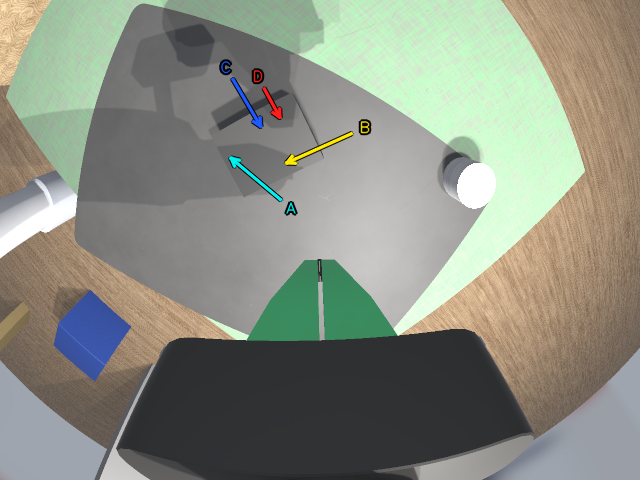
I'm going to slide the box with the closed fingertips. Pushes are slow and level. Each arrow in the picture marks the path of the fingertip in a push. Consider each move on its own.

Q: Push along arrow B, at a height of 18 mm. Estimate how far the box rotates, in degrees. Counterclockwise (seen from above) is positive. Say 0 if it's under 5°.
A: -30

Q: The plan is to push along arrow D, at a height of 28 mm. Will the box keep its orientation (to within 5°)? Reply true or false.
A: false
